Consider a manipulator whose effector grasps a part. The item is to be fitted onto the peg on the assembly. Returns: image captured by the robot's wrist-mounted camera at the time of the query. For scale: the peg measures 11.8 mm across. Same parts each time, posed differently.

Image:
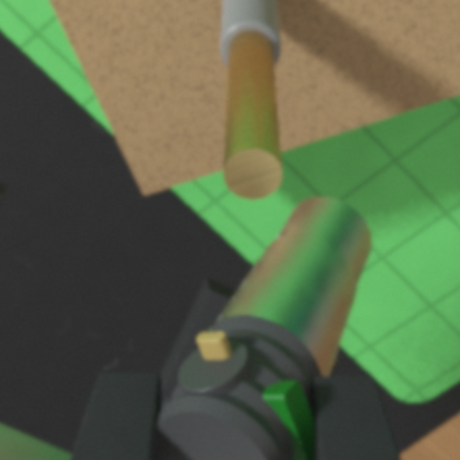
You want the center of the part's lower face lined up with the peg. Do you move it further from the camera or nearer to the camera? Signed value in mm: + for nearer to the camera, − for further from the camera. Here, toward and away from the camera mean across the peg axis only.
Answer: 12.0

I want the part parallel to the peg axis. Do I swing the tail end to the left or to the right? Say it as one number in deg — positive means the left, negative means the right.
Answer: -22

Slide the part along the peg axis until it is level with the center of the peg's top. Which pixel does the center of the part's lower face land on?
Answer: [328, 219]

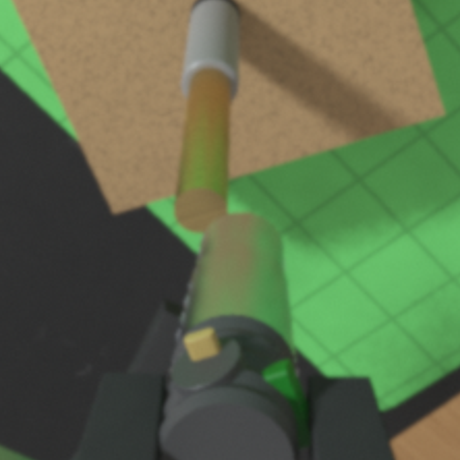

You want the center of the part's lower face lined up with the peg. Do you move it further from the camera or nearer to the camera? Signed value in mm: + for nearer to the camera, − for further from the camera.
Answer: 0.0

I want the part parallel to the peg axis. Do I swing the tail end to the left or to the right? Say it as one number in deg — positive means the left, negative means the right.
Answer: -2

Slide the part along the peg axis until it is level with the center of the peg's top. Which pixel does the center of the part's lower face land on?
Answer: [242, 212]

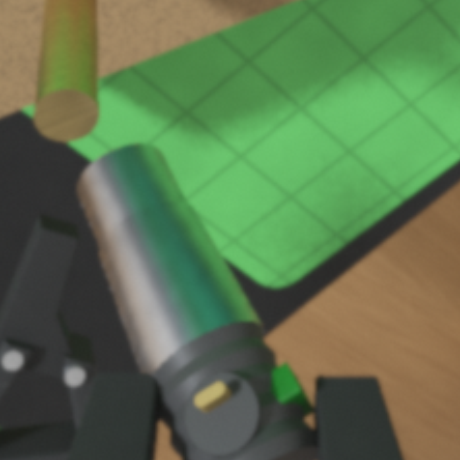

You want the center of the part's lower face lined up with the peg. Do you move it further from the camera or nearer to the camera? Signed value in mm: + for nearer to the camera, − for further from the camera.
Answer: 11.2

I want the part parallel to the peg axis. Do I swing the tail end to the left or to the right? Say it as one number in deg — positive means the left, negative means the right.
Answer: 19

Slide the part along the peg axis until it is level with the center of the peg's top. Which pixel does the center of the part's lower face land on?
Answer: [120, 161]

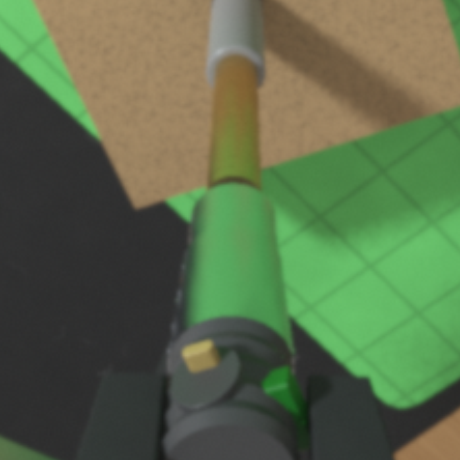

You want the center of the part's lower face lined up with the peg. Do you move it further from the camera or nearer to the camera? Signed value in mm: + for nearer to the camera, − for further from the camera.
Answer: 0.0

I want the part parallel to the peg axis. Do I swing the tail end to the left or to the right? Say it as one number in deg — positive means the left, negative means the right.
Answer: 0

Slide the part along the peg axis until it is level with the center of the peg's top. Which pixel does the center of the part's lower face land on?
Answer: [233, 199]

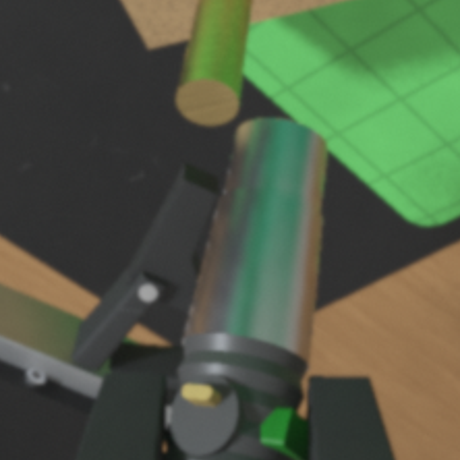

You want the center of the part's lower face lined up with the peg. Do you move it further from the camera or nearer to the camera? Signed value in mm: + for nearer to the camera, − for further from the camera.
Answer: 3.3

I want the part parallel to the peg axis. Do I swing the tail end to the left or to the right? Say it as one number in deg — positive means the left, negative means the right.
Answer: -4

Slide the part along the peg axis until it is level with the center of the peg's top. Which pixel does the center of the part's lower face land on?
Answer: [283, 125]

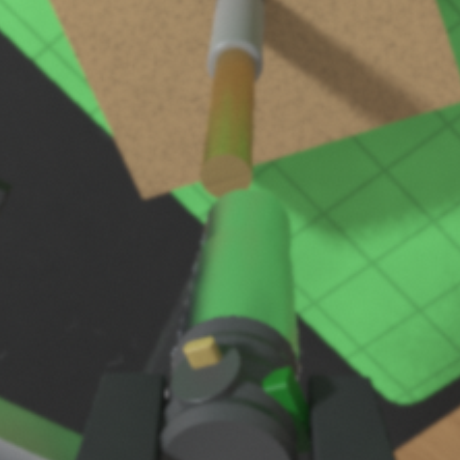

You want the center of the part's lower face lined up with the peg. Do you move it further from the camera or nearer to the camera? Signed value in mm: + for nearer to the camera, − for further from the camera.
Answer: -2.7

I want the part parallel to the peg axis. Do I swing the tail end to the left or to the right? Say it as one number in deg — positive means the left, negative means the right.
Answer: -2

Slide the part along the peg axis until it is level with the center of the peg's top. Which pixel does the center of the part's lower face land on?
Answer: [250, 168]
